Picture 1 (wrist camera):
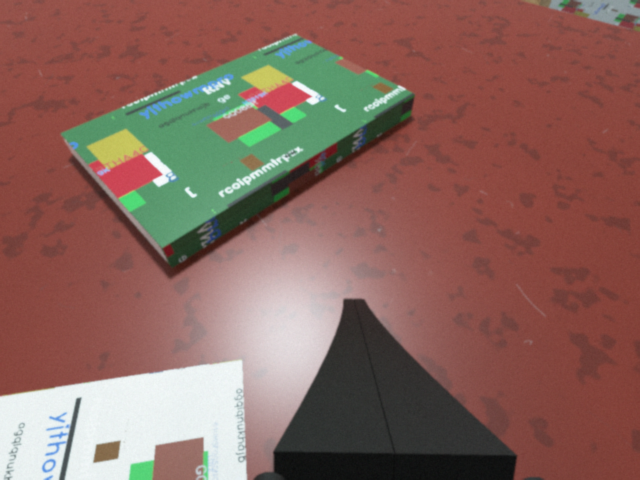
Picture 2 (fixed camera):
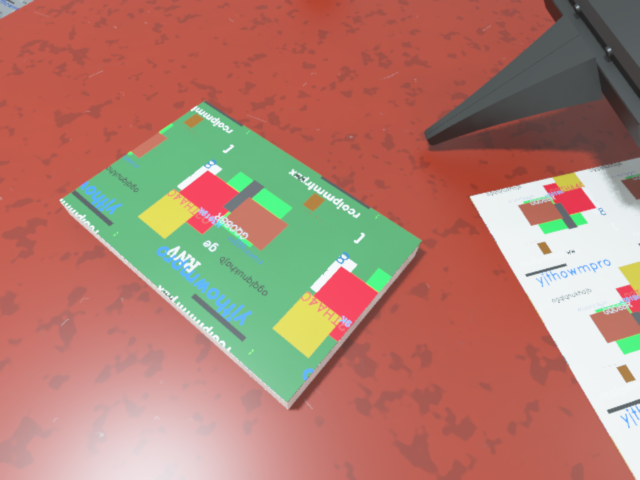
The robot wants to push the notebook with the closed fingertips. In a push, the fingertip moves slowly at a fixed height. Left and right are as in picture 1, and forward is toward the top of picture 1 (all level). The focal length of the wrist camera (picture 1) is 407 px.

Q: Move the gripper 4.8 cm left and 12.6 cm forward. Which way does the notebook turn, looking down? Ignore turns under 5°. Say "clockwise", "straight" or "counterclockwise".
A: counterclockwise

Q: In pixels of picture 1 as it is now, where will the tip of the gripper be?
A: (253, 104)

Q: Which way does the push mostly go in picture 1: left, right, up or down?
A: up
